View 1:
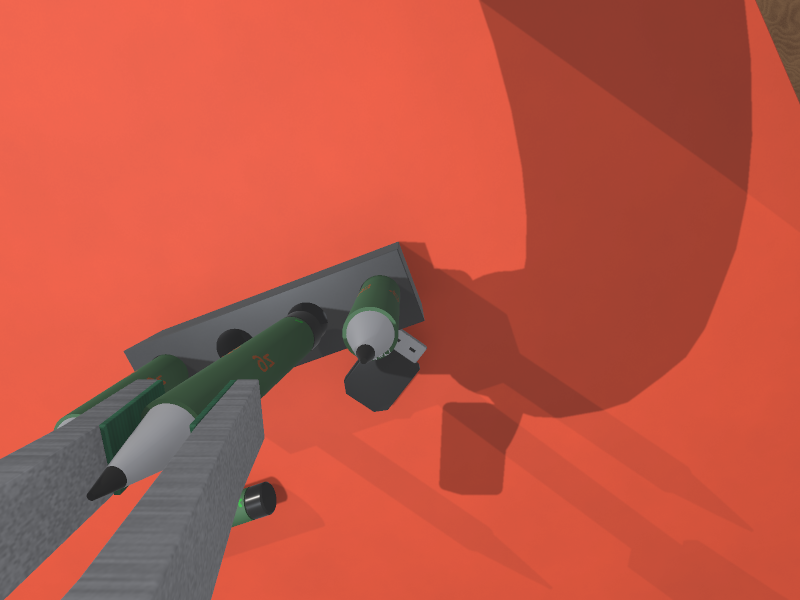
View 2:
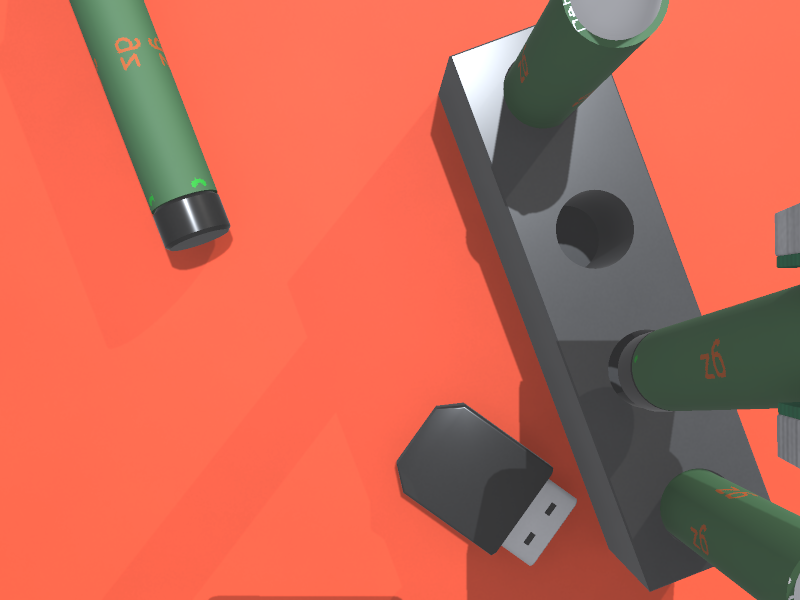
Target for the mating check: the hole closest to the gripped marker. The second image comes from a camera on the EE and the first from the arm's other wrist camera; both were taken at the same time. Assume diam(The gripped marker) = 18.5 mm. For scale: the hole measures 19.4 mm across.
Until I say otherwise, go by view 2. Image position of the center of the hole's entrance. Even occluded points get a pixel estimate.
[647, 368]
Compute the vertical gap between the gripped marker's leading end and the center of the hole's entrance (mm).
8
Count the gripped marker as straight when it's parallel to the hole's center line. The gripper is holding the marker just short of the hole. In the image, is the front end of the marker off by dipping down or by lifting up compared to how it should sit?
down
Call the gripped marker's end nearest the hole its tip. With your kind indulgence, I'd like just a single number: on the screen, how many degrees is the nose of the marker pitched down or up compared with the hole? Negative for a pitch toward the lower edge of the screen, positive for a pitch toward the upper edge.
-8°
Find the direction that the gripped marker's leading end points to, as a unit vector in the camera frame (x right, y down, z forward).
[-0.03, 0.15, 0.99]
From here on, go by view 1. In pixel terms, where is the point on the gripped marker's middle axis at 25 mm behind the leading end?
[278, 349]
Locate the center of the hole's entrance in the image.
[307, 322]
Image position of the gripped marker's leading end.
[303, 330]
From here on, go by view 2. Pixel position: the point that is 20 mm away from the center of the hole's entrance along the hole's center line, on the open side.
[679, 376]
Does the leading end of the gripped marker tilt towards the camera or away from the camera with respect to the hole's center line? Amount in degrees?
2° away
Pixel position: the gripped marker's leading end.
[655, 371]
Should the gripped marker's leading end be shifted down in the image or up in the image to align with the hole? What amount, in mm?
0 mm
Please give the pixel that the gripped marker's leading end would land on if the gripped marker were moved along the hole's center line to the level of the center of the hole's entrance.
[642, 368]
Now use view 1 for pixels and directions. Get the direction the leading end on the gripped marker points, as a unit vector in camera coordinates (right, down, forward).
[0.16, -0.23, 0.96]
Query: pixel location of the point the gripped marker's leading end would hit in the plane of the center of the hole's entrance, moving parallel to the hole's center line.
[307, 324]
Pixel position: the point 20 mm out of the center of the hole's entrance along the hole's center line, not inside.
[296, 335]
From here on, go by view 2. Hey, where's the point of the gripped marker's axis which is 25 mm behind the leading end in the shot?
[700, 364]
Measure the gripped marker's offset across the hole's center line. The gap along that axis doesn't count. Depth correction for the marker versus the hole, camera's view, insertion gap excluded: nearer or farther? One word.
farther
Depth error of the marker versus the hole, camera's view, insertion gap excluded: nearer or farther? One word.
nearer
